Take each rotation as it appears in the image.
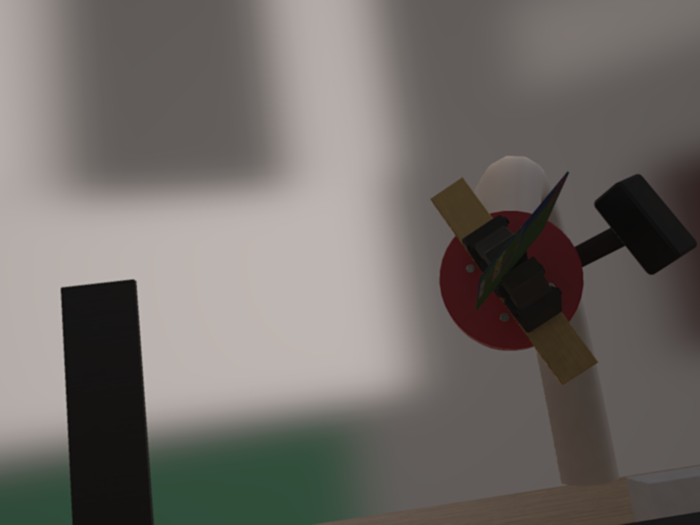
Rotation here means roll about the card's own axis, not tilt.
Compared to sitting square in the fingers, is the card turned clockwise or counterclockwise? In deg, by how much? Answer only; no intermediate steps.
counterclockwise, 17°

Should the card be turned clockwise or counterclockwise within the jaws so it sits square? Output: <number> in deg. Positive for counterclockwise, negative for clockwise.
-17
